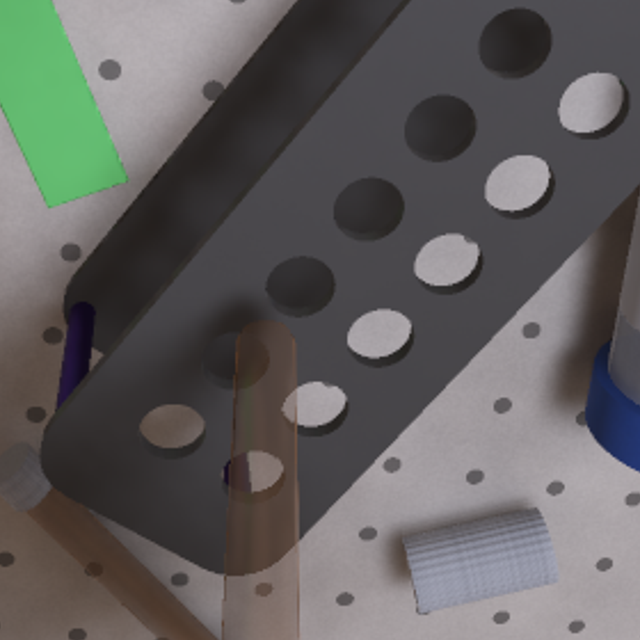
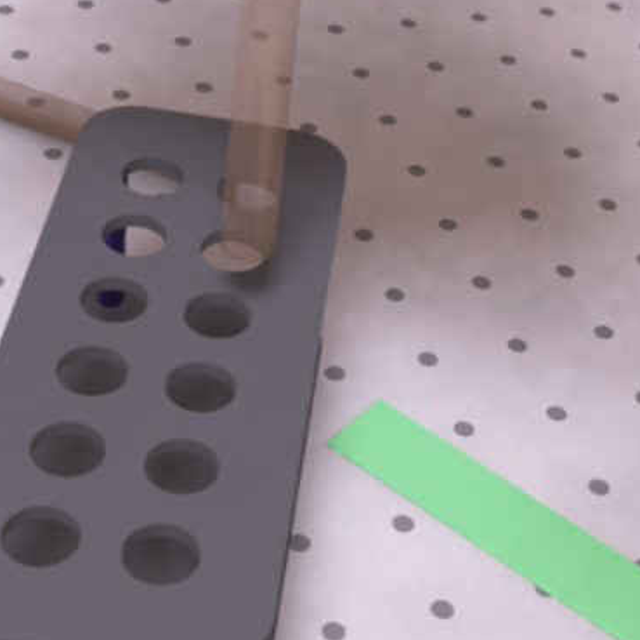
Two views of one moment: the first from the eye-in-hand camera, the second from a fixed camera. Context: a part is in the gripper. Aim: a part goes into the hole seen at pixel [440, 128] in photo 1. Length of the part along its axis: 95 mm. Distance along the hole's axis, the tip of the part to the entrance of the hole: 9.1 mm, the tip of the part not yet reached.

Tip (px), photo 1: (266, 339)
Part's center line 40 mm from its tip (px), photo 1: (261, 591)
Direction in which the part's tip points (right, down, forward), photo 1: [0.00, -0.50, 0.87]
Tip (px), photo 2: (246, 249)
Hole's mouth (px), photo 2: (181, 466)
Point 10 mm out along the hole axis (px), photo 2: (185, 416)
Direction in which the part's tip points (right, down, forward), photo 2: [-0.12, 0.86, 0.49]
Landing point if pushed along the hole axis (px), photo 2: (242, 293)
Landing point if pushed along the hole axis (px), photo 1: (260, 304)
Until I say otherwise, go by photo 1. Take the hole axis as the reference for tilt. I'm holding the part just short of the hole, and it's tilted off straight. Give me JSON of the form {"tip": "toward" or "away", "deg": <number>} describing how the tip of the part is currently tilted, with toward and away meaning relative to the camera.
{"tip": "toward", "deg": 7}
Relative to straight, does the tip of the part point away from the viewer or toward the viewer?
toward
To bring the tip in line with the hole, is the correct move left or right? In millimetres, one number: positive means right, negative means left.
33.4
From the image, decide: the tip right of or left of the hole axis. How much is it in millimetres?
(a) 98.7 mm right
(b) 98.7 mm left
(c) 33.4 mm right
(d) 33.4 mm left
d
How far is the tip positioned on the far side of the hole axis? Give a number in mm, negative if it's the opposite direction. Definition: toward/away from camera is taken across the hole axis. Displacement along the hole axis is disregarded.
19.0
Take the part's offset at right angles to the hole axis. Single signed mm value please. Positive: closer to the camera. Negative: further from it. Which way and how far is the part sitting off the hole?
-19.0
